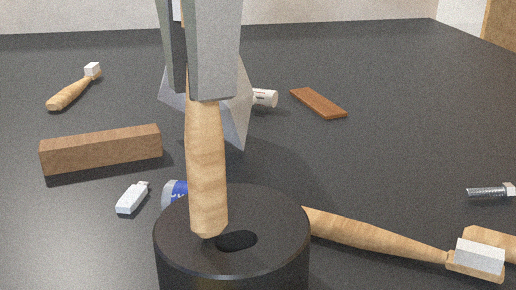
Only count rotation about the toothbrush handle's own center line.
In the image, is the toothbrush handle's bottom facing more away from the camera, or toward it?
away
